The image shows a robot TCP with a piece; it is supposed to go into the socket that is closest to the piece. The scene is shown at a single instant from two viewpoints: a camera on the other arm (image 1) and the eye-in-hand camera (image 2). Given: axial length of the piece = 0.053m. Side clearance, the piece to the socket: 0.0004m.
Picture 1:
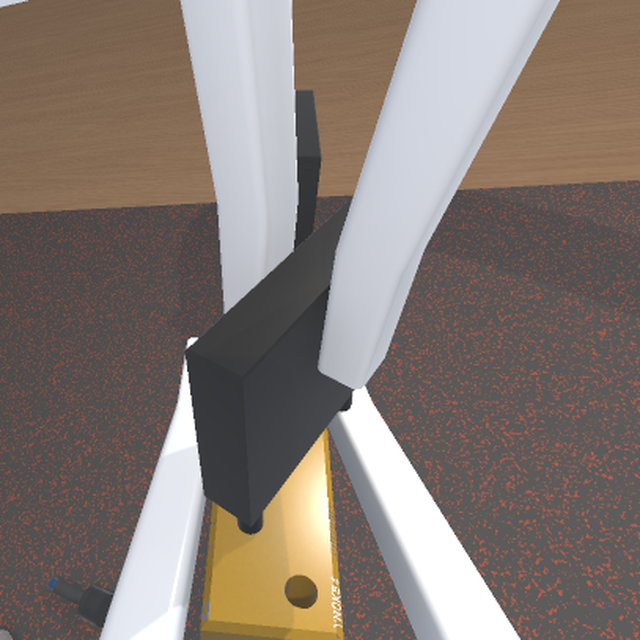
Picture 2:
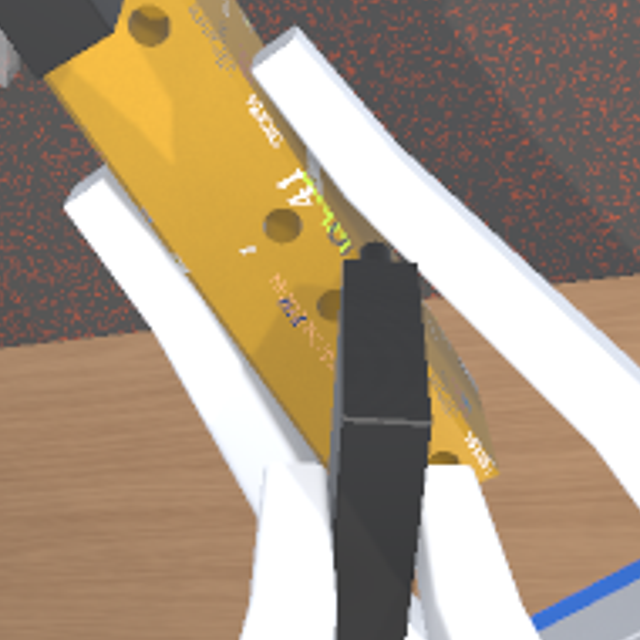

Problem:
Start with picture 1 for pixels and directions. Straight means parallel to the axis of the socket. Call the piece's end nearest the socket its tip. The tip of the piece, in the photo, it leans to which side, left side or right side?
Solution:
right
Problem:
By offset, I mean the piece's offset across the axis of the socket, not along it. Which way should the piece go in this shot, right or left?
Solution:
It should go right.
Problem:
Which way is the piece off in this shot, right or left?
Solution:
It's off to the left.
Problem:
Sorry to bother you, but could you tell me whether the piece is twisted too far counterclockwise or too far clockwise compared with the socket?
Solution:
Clockwise
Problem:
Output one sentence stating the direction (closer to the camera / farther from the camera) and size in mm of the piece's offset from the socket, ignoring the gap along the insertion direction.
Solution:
The piece is 9.1 mm farther from the camera.
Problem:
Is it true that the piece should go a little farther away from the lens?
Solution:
No
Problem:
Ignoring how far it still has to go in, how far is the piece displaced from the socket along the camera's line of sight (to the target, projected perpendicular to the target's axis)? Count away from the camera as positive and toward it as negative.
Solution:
+9.1 mm
